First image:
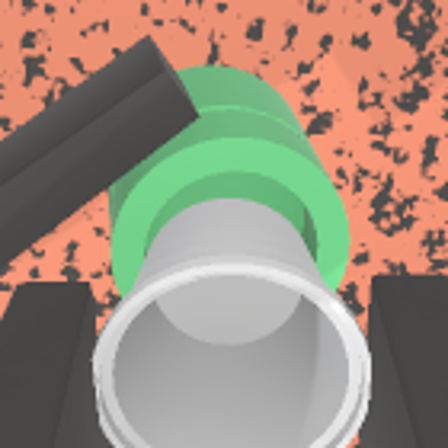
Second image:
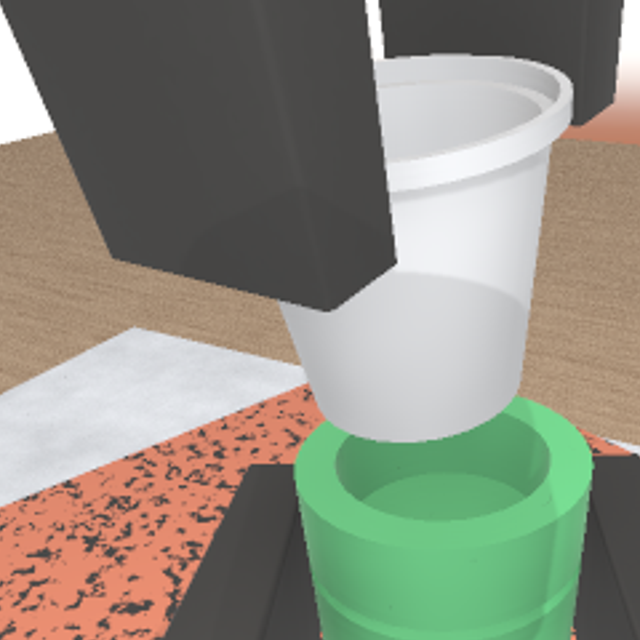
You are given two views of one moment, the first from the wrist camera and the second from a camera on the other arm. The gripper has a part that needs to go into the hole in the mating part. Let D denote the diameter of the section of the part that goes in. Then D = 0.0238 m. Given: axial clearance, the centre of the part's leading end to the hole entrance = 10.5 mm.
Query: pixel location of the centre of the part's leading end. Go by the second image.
[417, 380]
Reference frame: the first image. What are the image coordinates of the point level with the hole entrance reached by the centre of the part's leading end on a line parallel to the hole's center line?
[219, 244]
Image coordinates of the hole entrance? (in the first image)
[231, 255]
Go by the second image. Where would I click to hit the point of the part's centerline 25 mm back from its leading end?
[389, 145]
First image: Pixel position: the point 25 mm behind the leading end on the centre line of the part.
[230, 374]
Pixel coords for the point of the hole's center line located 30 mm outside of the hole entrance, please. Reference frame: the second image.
[436, 198]
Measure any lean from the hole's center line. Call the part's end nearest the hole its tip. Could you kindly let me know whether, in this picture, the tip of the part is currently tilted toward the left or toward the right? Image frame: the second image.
The tip is tilted toward the right.
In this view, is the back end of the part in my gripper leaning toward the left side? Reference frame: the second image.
Yes
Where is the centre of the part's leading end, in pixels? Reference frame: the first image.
[227, 276]
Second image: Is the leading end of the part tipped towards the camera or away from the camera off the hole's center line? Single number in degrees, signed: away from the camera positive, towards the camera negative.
5
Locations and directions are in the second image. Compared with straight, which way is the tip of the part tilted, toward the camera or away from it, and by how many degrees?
Away from the camera, 5°
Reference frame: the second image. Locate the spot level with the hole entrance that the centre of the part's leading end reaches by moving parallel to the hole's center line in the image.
[421, 458]
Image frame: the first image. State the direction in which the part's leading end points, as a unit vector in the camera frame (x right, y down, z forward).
[0.00, -0.58, 0.81]
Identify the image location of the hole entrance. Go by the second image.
[442, 456]
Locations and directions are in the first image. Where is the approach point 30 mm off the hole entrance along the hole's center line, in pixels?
[260, 361]
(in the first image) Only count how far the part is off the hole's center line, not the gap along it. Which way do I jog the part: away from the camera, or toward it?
away
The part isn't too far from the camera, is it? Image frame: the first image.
No, it isn't.
